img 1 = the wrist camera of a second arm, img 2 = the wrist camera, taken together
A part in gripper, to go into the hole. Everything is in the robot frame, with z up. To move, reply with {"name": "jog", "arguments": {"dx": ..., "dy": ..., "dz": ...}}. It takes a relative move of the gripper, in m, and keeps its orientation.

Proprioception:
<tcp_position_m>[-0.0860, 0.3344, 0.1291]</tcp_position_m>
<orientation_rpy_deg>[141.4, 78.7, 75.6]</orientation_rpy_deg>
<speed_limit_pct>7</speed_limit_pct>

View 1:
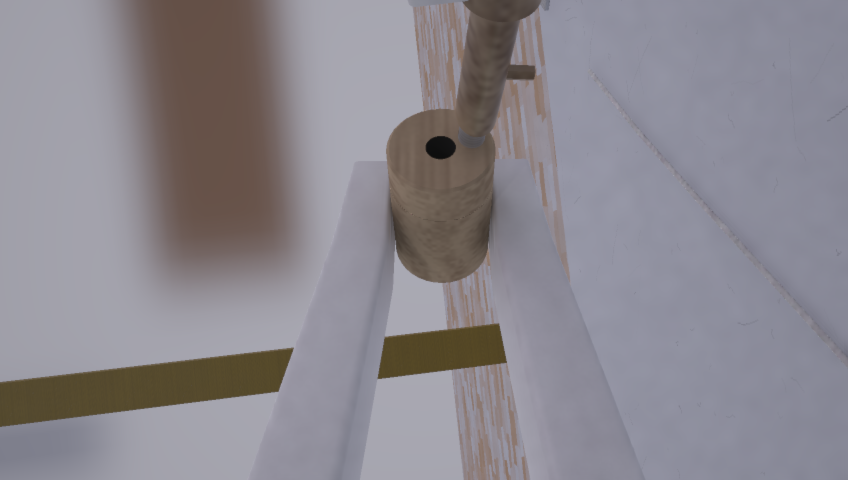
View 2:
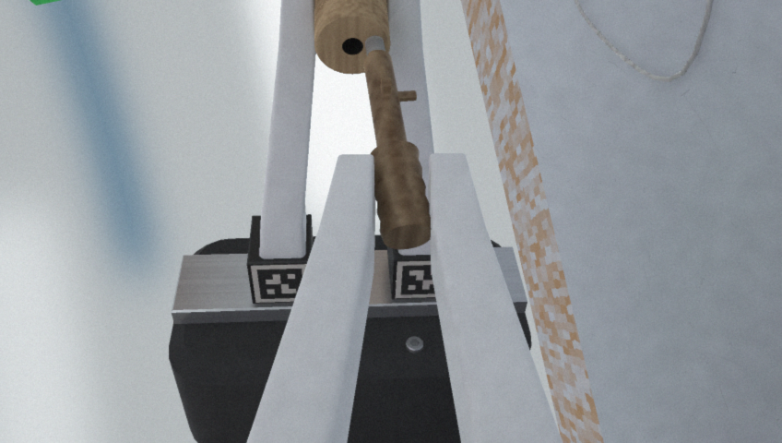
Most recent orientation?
[141.4, 78.7, 75.6]
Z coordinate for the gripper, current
0.1291 m
